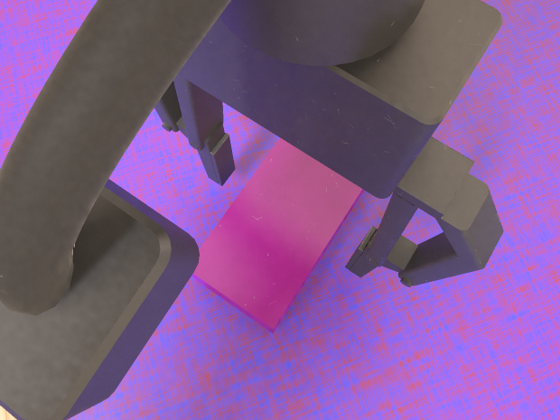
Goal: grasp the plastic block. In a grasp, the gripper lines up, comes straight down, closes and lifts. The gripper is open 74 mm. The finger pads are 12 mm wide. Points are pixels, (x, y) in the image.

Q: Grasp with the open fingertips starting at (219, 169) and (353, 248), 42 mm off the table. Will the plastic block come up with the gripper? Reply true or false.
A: false
